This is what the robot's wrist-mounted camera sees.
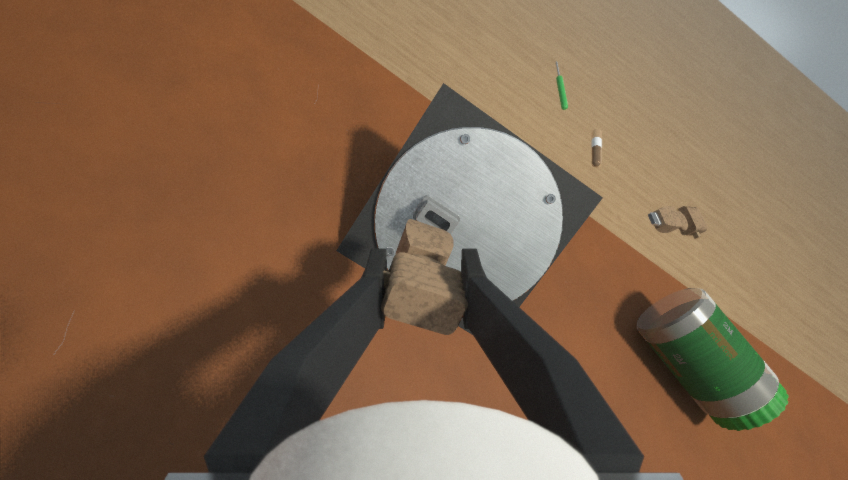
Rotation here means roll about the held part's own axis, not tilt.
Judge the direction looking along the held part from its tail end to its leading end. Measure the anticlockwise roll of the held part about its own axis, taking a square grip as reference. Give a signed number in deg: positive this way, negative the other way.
-20
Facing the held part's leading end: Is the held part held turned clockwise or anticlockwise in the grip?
anticlockwise
